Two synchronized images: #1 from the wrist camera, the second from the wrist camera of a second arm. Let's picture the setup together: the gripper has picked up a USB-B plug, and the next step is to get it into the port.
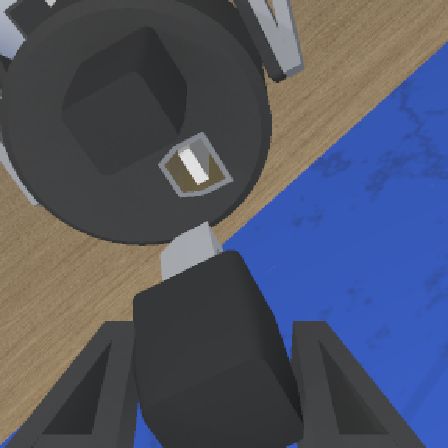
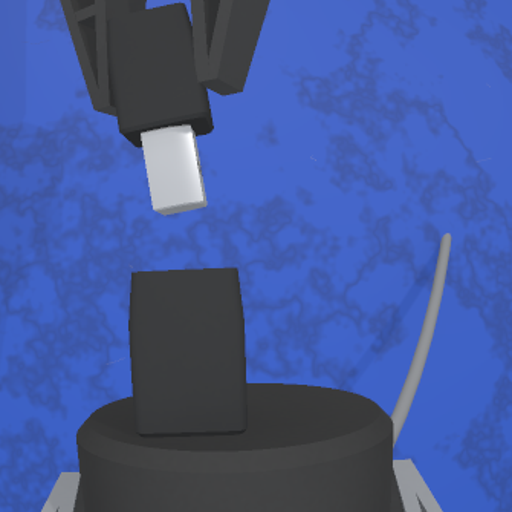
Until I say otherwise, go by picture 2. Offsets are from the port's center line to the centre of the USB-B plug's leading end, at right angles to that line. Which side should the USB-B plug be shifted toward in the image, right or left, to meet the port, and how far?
Right, 2 mm

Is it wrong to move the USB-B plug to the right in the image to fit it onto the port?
No

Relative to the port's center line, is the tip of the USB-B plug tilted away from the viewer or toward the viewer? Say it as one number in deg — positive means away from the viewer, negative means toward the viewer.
0

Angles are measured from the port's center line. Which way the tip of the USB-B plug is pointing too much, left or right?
It points too much to the right.

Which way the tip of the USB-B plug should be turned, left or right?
It should be turned to the left.

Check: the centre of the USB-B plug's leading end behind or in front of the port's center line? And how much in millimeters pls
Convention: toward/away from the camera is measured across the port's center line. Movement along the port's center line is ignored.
in front, 1 mm

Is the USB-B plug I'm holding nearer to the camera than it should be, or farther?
It's nearer than it should be.

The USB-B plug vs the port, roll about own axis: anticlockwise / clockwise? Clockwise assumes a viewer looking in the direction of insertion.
clockwise

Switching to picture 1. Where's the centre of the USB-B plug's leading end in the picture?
[195, 257]

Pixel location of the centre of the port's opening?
[193, 168]

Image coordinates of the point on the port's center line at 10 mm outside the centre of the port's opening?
[191, 198]

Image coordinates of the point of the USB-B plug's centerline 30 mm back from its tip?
[224, 417]

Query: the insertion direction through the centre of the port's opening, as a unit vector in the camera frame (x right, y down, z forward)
[0.00, -0.50, 0.87]

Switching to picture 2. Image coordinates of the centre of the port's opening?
[200, 396]

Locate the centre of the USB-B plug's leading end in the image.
[182, 208]

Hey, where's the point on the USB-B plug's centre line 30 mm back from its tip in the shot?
[152, 28]

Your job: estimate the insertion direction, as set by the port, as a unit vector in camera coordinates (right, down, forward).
[0.03, 0.99, 0.15]

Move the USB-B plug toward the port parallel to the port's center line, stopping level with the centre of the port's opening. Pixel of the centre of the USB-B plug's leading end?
[189, 397]

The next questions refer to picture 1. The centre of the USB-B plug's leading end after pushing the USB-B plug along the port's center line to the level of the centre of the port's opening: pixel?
[199, 160]

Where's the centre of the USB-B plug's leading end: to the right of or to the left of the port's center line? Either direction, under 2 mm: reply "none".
none

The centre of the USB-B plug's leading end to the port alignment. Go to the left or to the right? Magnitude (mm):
left, 1 mm
